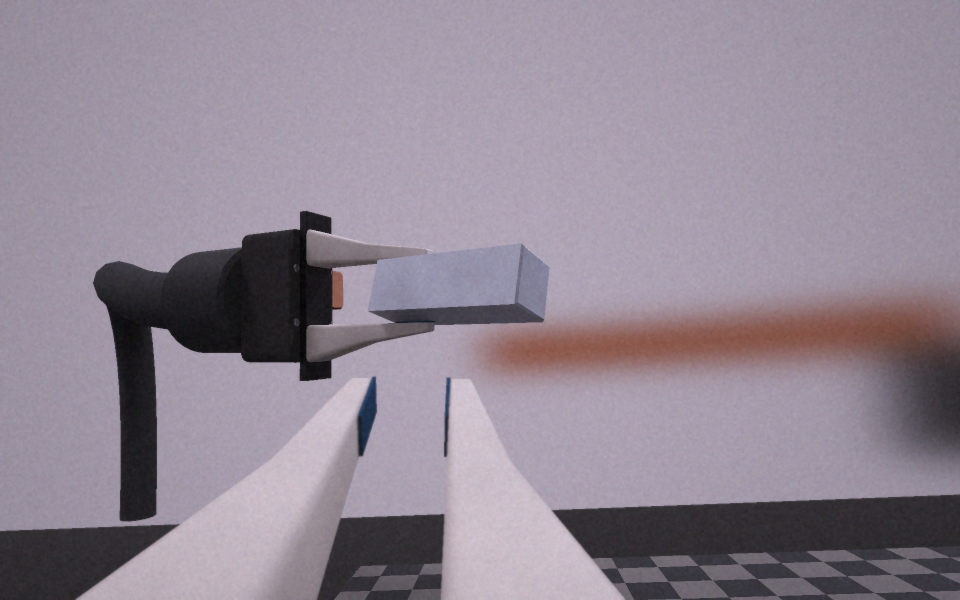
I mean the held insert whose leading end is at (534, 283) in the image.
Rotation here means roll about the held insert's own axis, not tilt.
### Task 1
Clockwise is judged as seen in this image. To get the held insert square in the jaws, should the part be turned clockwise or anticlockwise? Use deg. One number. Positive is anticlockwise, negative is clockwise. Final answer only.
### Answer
16
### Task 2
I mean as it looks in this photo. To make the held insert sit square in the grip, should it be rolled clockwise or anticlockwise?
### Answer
Anticlockwise
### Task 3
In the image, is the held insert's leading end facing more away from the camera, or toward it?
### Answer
Toward
